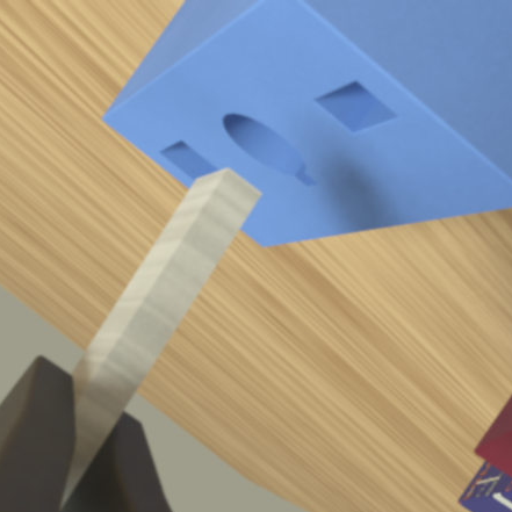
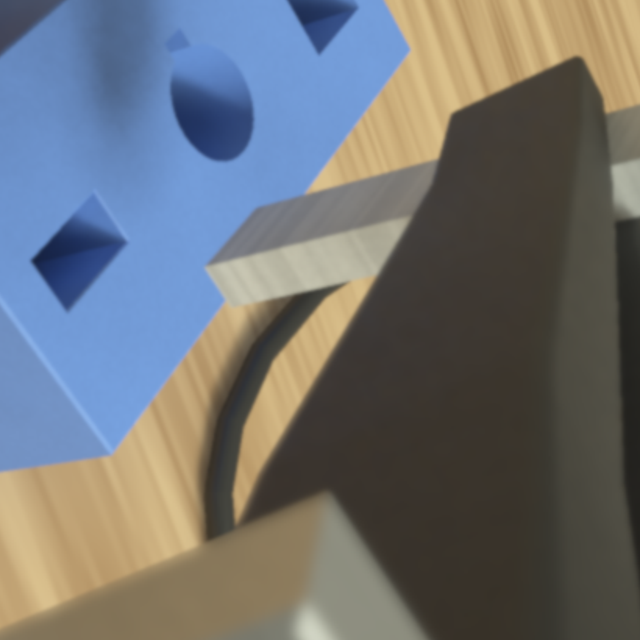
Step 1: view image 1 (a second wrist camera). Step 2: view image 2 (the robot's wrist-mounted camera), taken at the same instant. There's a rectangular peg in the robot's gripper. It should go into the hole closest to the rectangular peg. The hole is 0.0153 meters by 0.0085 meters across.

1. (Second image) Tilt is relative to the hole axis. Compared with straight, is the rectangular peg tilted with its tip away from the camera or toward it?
It's tilted with its tip away from the camera.

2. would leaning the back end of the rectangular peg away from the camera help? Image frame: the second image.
yes

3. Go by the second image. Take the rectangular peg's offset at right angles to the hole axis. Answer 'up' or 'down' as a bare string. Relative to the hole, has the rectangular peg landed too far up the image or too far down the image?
down

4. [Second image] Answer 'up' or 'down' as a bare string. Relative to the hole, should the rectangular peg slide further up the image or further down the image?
up

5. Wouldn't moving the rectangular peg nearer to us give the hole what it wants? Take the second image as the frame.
Yes

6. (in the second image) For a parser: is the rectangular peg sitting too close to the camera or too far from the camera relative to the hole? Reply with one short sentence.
It is too far from the camera.

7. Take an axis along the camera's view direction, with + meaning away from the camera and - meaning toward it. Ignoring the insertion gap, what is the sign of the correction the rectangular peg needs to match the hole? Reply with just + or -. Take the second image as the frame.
-

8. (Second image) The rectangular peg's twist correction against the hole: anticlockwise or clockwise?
The twist correction is anticlockwise.

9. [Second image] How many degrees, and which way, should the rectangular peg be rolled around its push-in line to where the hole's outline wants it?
2° counterclockwise.
